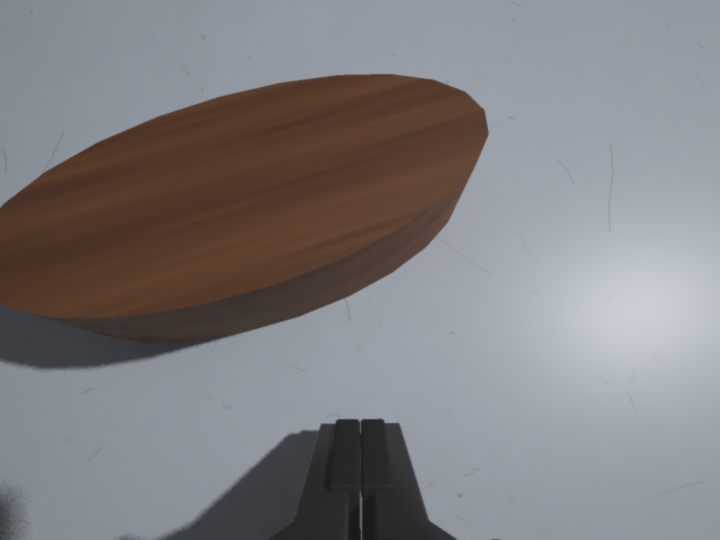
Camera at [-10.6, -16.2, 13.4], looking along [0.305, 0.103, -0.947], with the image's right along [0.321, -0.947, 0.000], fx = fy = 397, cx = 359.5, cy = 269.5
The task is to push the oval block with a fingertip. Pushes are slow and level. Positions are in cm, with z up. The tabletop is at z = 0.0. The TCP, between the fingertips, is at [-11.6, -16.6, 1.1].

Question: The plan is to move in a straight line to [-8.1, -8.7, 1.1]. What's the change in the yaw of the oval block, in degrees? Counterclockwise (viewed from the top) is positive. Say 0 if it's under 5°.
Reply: -31
